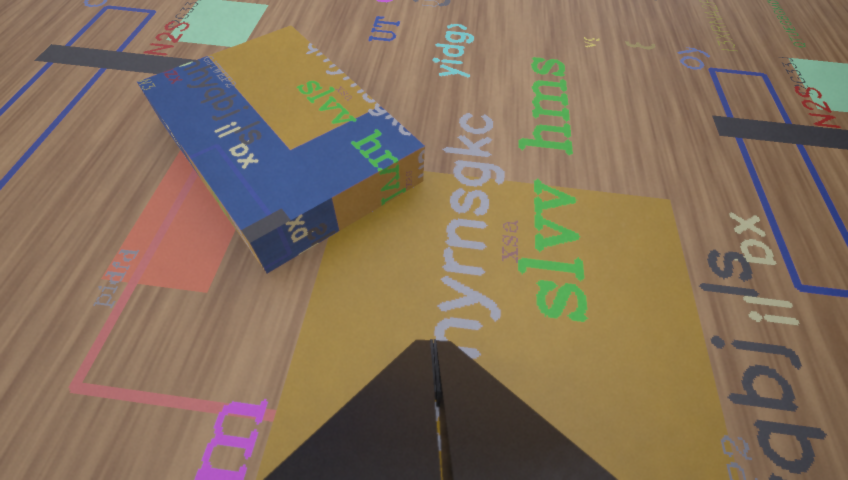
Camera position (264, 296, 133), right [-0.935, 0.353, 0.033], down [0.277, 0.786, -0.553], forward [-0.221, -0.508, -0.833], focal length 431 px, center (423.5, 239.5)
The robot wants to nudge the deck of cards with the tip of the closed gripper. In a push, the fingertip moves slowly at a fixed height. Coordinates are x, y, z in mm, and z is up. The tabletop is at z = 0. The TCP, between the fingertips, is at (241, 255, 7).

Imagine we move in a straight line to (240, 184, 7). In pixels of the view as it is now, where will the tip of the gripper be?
(368, 176)

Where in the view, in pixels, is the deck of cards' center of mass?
(280, 131)

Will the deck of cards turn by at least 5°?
Yes.

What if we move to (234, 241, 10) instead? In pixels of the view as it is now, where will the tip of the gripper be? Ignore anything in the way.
(437, 293)

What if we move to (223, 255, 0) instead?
(483, 333)
